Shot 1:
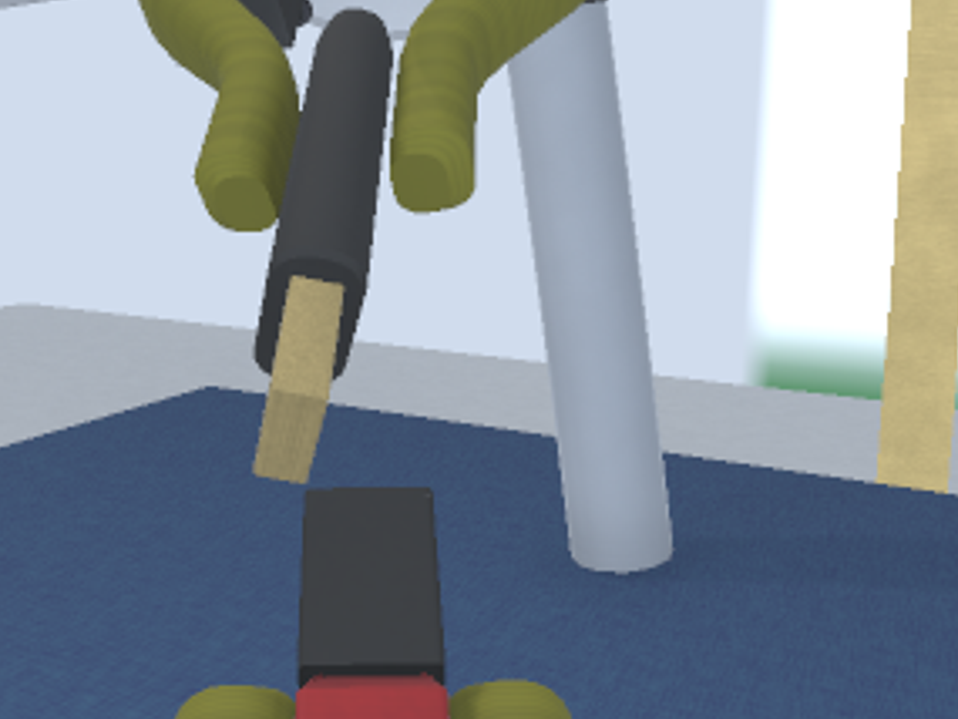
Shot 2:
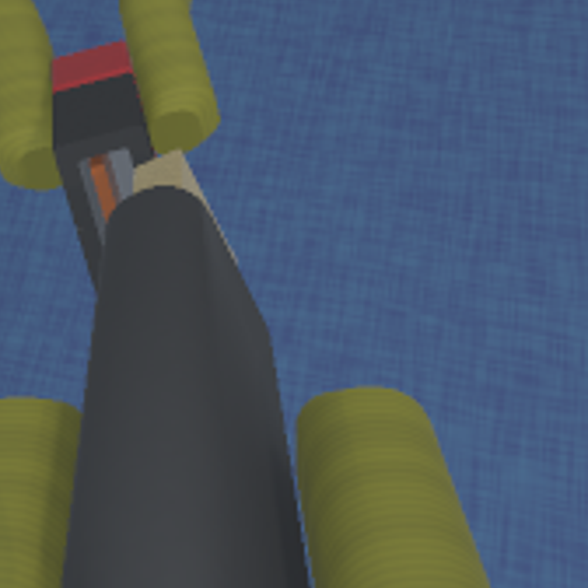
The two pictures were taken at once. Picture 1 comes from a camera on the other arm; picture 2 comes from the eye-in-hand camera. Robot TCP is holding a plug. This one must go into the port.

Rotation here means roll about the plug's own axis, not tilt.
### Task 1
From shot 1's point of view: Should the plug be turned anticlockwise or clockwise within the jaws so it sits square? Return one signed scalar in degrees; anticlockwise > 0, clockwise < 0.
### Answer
23.5
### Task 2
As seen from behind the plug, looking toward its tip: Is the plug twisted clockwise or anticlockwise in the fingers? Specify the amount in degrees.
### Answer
anticlockwise, 23.5°
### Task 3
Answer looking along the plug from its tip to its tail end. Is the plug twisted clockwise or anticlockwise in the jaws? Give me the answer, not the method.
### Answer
clockwise
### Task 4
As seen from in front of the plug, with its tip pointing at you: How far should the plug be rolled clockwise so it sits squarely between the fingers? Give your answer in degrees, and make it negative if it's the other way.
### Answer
-23.5
